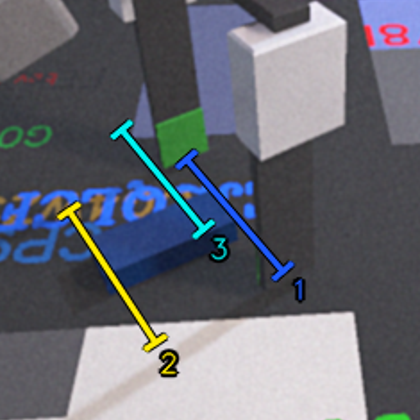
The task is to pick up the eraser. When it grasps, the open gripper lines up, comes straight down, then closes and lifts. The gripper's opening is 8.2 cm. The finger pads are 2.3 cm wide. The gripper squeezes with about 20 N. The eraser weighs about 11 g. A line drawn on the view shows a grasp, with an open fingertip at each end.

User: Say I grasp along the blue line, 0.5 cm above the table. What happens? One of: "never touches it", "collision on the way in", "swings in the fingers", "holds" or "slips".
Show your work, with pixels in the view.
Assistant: Open fingertips: (186, 159) and (282, 271)
Way in: clear.
The fingers overlap it by 0.7 cm from their tips.
Width at the pads: 2.1 cm
Once gripped, the pads press on it head-on.
Weight: about 11 g
Center of mass: (164, 239), 2.5 cm horizontally from the middle of where it's gripped
The pads can hold that.
Answer: holds
